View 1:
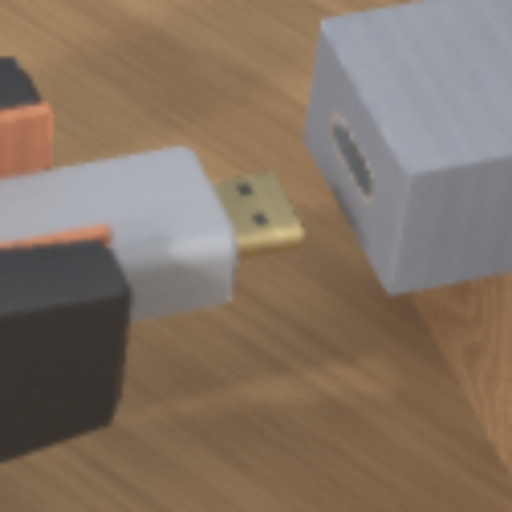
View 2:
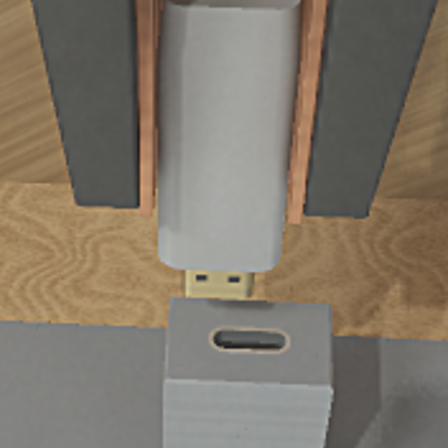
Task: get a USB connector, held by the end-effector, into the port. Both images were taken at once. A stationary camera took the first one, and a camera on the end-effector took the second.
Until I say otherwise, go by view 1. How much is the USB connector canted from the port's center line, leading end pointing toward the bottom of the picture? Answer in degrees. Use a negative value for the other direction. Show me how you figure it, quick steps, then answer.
Leading end at [288, 208]
10 mm back along its center line: [175, 229]
If it were straight, that would be at [175, 229]
The difference has a component of 0.0 px toward the top of the picture
At about 12.01 px/mm, that's 0.0 / 12.01 = 0.0 mm
Its back end leans asin(0.0 / 10) = 0° that way
Final answer: 0

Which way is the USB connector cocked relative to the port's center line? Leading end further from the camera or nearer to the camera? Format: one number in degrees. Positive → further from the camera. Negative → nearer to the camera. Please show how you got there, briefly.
Leading end at [288, 208]
10 mm back along its center line: [175, 229]
If it were straight, that would be at [175, 229]
The difference has a component of 0.0 px further from the camera
At about 3.57 px/mm, that's 0.0 / 3.57 = 0.0 mm
Its back end leans asin(0.0 / 10) = 0° that way
Final answer: 0

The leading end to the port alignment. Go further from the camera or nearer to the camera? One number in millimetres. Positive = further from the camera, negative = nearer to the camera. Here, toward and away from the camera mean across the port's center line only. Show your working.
View 1: leading end at [288, 208], port at [352, 156]
View 2: leading end at [217, 292], port at [249, 340]
Let g be the gap along the axis, d the offset away from view 1's camera, and s the offset downward in view 1
s ≈ 3.3 mm
In view 1 it looks 6.0 mm out along the axis: 0.94 g + 0.35 d = 6.0
In view 2 it looks -4.2 mm across the axis (right is positive): 0.66 d - 0.75 s = -4.2
Solving: g = 7.4 mm, d = -2.6 mm
Final answer: 2.6

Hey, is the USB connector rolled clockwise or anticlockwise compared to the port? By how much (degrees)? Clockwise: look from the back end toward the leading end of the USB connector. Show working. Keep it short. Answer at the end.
Across its leading end, its midline runs from [270, 175] to [305, 241]
Matched to the port, that would run from [270, 175] to [305, 241]
So it's rolled about 0°
Final answer: 0°
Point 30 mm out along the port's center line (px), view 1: [15, 219]
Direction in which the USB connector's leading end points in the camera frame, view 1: [0.97, -0.18, 0.18]
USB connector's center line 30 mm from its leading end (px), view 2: [228, 65]
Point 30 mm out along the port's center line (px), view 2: [266, 133]
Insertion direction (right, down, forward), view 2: [-0.01, 0.57, 0.82]
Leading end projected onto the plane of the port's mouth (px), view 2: [215, 336]
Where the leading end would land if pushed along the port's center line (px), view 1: [370, 192]

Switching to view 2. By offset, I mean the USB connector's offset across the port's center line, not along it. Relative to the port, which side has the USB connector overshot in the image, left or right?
Left

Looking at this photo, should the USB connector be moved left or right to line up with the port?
It should be moved right.
